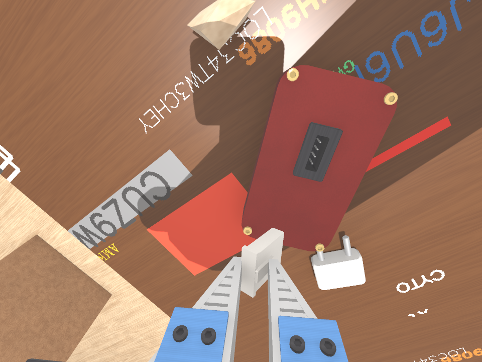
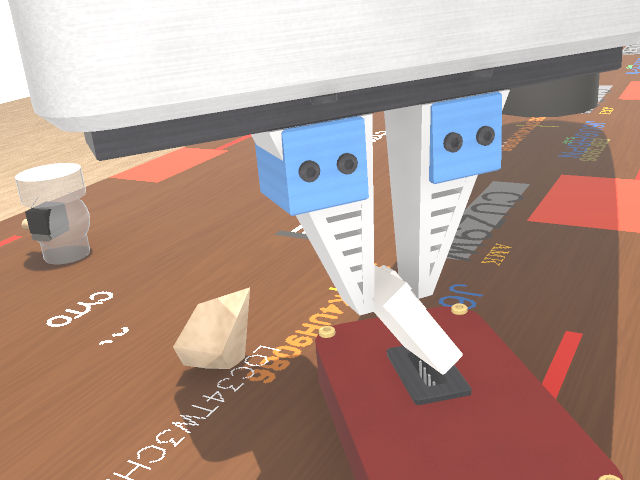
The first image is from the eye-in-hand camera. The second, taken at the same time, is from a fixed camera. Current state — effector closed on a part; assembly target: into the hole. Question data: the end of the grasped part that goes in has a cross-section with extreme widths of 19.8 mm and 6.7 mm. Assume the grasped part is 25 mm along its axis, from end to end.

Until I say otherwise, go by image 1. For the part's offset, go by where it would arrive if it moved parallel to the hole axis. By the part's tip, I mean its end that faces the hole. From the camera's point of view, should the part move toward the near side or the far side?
Toward the near side.
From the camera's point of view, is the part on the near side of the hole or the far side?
The far side.
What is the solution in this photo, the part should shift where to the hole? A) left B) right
B
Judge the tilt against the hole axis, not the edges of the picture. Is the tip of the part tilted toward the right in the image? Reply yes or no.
yes
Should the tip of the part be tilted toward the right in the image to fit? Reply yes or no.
no
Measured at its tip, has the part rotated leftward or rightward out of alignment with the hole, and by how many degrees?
Rightward, 27°
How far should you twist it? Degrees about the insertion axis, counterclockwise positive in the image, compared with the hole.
-12
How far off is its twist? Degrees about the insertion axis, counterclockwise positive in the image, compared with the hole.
+12
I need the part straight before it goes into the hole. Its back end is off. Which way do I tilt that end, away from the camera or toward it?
Away from the camera.
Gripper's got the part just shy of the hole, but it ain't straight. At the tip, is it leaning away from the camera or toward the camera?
Away
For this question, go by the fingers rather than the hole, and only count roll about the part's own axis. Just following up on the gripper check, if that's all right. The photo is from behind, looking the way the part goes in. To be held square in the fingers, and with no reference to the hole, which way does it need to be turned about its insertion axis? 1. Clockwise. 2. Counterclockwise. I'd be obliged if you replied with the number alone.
2
